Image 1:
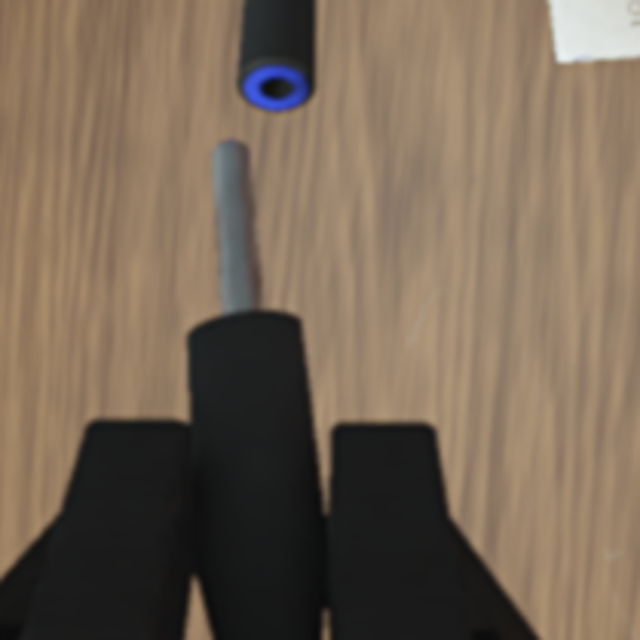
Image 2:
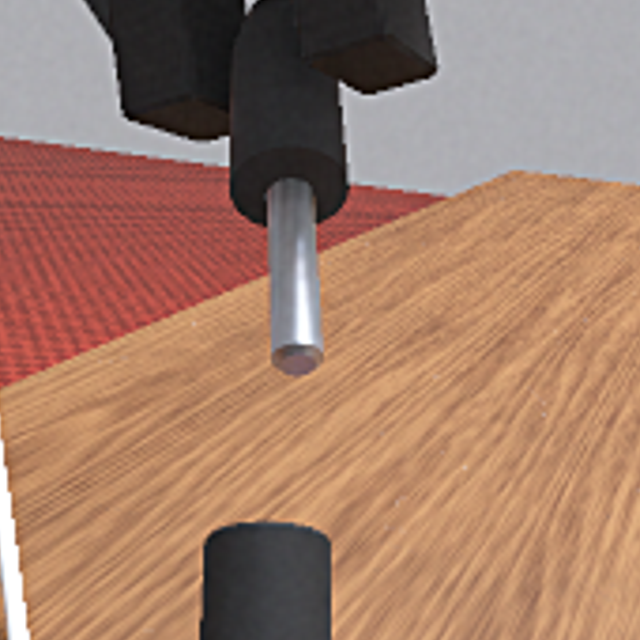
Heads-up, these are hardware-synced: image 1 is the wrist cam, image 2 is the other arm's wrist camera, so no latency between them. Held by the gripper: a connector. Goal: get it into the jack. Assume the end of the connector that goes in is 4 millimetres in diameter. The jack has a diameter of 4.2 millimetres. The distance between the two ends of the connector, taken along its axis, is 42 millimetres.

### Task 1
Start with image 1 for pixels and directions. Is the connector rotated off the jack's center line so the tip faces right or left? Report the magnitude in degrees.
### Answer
left, 8°
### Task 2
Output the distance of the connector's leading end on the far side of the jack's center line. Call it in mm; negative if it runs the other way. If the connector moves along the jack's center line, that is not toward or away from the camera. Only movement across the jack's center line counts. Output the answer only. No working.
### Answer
-3.5
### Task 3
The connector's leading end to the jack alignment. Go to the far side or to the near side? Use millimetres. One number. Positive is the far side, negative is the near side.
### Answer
+3.5
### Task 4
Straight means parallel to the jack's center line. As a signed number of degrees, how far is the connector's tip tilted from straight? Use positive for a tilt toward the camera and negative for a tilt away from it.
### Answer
+9°
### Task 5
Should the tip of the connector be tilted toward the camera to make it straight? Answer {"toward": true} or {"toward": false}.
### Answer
{"toward": false}
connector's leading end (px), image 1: (229, 146)
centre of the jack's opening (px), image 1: (276, 88)
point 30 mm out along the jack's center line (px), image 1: (266, 350)
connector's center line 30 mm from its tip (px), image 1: (257, 489)
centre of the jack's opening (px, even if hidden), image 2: (267, 537)
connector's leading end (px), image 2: (297, 365)
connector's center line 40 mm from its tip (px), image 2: (281, 29)
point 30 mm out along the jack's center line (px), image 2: (274, 188)
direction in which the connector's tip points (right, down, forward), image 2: [0.05, 0.74, -0.67]
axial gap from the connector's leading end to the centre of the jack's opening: 11.2 mm
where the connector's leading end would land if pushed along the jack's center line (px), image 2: (296, 517)
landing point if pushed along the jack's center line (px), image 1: (237, 64)
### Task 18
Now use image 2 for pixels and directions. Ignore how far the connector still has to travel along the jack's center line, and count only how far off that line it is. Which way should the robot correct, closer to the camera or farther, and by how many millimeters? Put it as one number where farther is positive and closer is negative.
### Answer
+5.4 mm
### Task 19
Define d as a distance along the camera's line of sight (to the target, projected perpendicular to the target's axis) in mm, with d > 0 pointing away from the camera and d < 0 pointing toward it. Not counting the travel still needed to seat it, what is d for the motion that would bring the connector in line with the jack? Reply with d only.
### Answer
5.4
